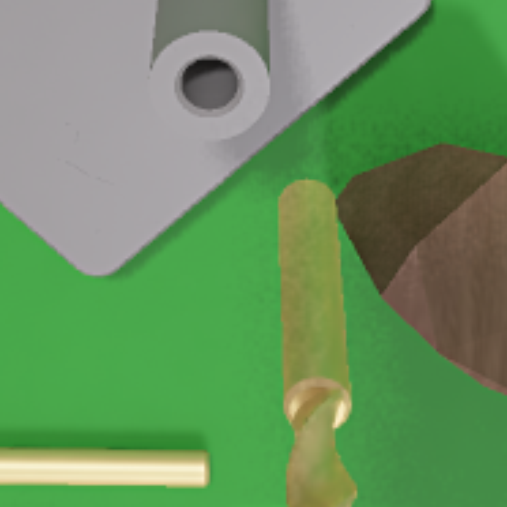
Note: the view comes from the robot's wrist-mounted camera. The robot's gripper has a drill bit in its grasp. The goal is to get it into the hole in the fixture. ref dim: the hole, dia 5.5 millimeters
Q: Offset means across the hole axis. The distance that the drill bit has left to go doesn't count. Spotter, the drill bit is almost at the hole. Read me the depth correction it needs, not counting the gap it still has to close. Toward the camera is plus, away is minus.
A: +2.9 mm
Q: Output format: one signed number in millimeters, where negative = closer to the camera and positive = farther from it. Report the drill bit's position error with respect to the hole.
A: 2.9
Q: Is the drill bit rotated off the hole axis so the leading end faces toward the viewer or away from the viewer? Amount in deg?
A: 0°
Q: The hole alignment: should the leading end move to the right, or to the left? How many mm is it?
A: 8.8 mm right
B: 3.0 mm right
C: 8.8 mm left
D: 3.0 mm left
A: C
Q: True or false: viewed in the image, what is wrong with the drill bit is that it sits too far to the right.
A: True
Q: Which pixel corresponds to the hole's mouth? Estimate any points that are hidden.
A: (209, 86)
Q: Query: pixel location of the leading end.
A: (307, 201)
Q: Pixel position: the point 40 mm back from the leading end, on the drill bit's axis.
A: (321, 484)
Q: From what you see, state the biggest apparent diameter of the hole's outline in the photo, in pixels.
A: 58 px
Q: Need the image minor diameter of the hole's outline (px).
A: 52 px
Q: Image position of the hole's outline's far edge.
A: (209, 112)
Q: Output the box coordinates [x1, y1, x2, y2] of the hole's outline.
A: [180, 60, 238, 112]
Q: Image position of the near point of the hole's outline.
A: (208, 60)
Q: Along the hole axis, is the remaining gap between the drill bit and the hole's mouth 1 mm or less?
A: no
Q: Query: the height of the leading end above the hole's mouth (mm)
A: 17.0 mm
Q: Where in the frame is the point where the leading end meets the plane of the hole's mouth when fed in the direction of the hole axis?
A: (302, 113)
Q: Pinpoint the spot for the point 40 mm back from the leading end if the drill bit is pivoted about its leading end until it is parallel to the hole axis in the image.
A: (321, 484)
